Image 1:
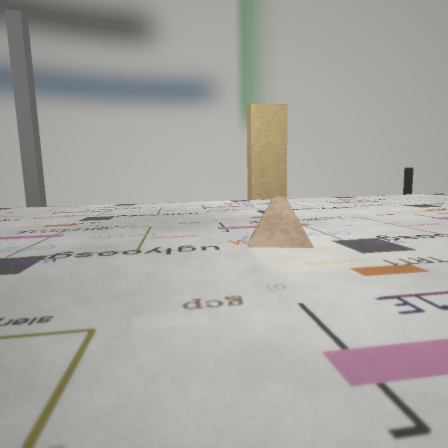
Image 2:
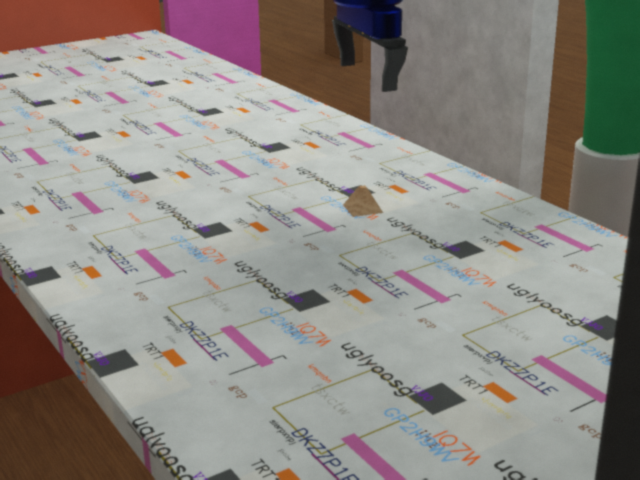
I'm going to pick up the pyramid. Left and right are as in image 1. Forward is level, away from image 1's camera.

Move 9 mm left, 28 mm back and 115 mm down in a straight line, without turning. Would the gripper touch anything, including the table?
No.
